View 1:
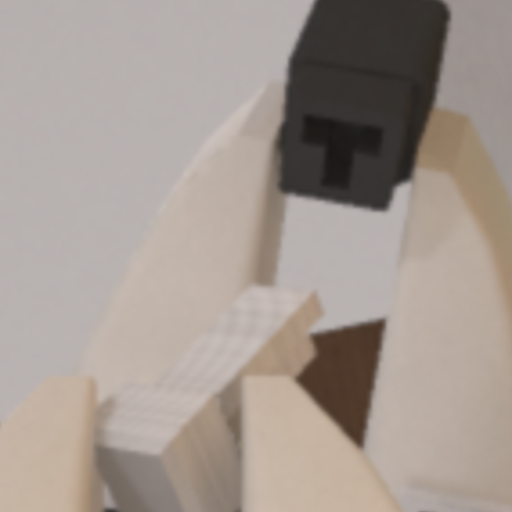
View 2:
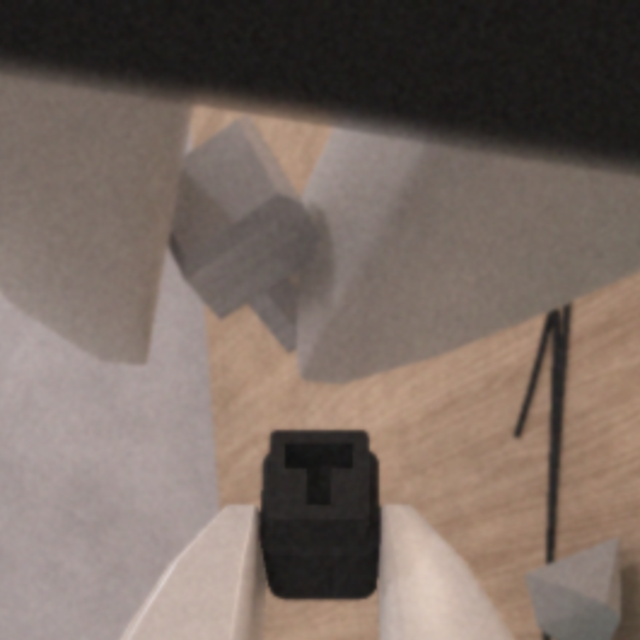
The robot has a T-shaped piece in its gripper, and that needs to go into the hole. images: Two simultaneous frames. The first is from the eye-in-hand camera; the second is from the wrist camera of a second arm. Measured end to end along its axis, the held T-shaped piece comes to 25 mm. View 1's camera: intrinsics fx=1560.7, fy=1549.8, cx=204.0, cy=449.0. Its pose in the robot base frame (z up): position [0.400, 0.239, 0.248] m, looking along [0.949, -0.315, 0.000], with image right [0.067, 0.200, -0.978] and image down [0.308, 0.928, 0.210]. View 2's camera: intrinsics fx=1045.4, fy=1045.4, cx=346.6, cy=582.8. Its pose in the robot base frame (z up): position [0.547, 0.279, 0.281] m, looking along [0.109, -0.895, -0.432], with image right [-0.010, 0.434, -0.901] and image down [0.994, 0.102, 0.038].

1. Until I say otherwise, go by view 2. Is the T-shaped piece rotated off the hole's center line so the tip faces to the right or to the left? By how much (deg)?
20 degrees right

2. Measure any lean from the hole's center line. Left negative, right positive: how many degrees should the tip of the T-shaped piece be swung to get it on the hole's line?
-20°

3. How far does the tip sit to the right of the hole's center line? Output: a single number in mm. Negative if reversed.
1.4

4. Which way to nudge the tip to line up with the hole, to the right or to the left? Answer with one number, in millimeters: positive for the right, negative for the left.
-1.4

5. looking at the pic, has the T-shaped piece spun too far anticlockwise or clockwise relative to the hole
anticlockwise

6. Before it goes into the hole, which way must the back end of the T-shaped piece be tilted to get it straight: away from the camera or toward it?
The back end must be tilted 4° away from the camera.
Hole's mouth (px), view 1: [339, 155]
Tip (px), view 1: [297, 318]
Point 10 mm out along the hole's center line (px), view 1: [320, 208]
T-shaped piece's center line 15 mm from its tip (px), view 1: [206, 415]
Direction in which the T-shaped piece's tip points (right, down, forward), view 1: [0.56, -0.62, 0.55]
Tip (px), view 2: [326, 343]
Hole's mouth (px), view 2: [318, 473]
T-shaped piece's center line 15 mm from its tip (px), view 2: [264, 259]
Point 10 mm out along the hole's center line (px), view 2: [316, 431]
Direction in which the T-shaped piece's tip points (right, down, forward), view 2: [0.33, 0.27, 0.90]
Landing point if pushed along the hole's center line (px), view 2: [330, 475]
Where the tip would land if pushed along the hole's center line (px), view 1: [352, 159]
